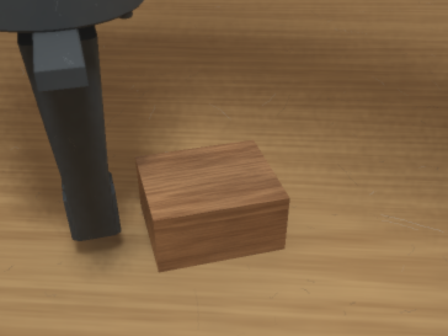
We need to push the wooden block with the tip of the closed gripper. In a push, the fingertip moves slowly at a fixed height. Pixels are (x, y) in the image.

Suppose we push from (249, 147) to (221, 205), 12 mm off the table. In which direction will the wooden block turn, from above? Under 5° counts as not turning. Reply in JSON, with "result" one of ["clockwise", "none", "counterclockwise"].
{"result": "clockwise"}

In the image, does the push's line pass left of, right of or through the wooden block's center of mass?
Right of it

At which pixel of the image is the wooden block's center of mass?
(208, 202)
